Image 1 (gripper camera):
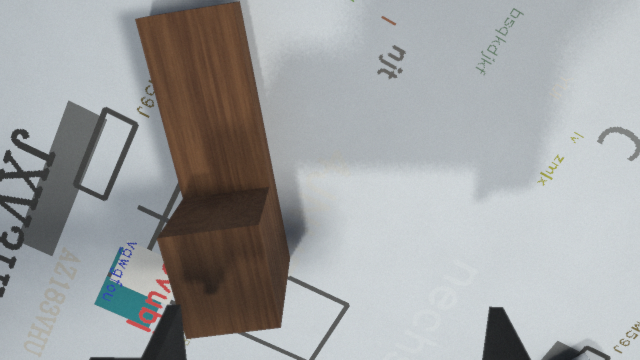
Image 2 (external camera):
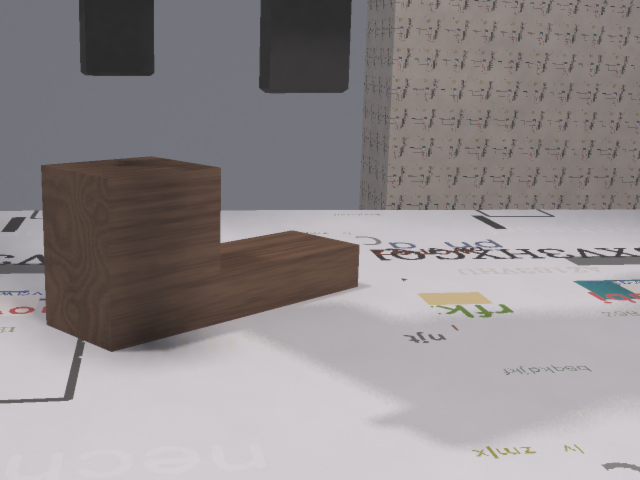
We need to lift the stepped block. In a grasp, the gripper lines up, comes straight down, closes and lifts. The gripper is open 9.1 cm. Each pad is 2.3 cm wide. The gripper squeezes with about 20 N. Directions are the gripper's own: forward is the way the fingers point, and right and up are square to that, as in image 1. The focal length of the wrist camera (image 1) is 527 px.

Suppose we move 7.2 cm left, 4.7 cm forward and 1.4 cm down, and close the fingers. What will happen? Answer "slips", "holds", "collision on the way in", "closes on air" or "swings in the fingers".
collision on the way in

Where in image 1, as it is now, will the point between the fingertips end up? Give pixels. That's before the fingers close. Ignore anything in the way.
[152, 290]
